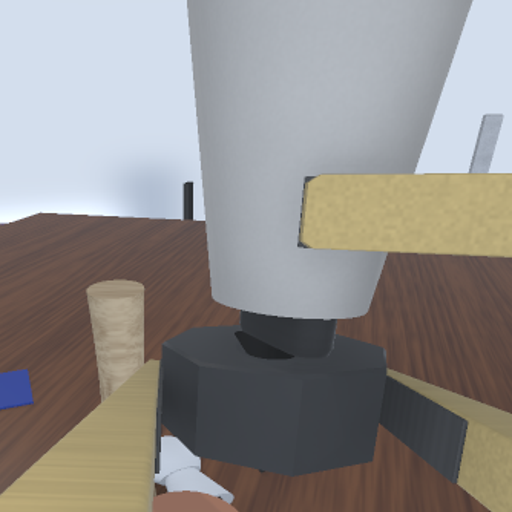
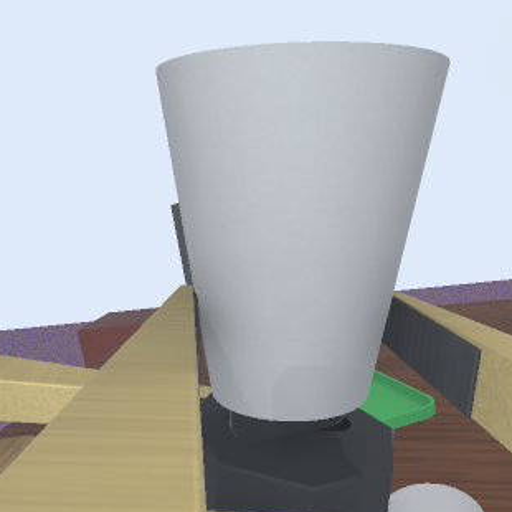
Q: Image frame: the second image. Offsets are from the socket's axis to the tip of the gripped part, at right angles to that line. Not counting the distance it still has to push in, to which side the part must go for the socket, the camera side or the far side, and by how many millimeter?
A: To the far side, 4 mm.

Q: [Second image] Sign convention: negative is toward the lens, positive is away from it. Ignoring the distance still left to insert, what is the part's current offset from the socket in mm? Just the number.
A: -4

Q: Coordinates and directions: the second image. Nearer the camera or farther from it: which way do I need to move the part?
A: Farther from it.

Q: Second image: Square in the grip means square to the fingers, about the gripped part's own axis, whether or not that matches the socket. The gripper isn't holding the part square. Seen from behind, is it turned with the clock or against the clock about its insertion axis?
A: It's turned against the clock.

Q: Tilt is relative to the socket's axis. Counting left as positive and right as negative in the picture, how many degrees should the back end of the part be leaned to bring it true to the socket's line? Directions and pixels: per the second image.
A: -2°

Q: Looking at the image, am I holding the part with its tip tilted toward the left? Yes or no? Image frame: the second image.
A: No

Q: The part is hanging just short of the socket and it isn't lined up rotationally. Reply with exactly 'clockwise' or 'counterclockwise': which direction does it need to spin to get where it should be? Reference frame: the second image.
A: clockwise
